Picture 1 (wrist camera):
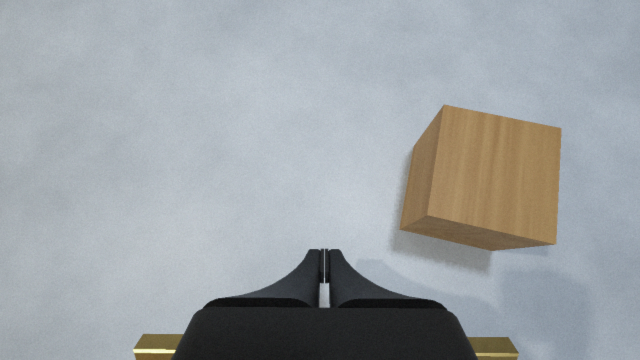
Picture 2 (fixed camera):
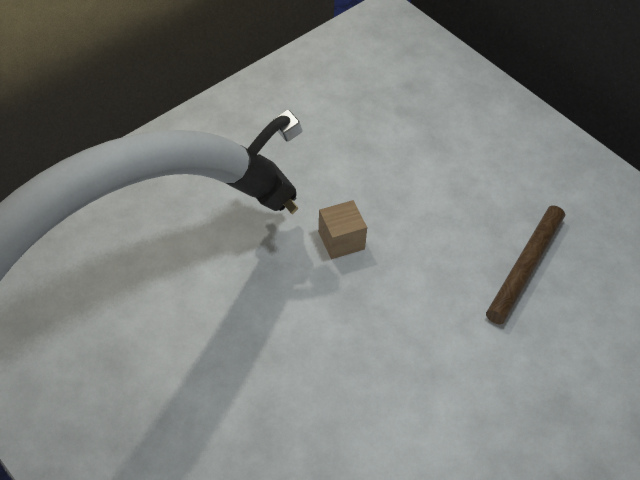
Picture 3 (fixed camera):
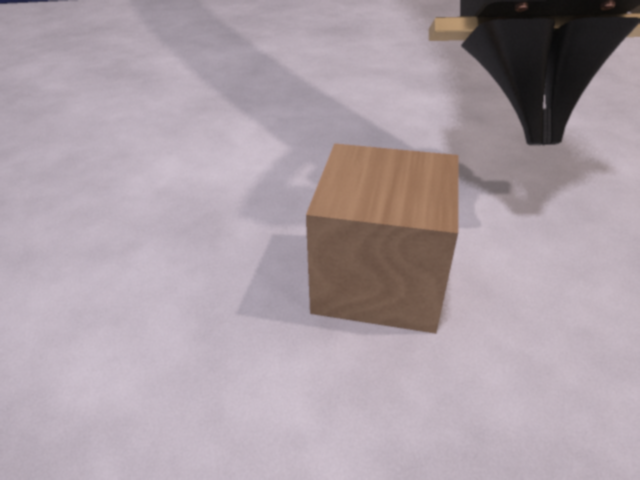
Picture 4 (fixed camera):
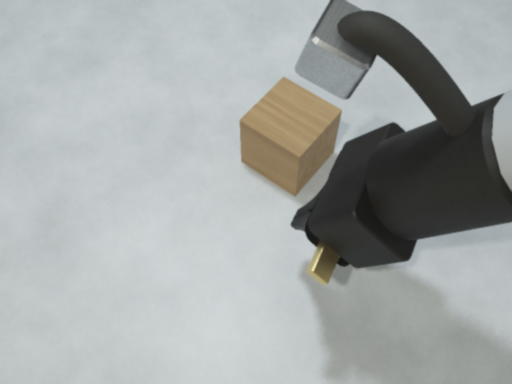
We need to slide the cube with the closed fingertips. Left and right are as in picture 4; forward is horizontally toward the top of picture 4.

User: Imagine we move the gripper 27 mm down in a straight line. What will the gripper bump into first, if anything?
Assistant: Nothing
